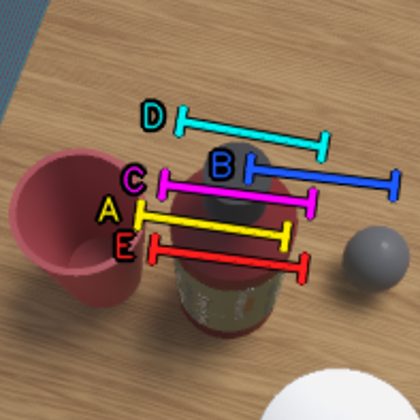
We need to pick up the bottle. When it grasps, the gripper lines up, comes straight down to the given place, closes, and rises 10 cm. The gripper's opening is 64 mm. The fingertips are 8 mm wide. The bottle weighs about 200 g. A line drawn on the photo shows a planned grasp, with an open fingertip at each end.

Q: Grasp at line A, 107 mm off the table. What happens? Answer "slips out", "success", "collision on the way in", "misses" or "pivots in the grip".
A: slips out
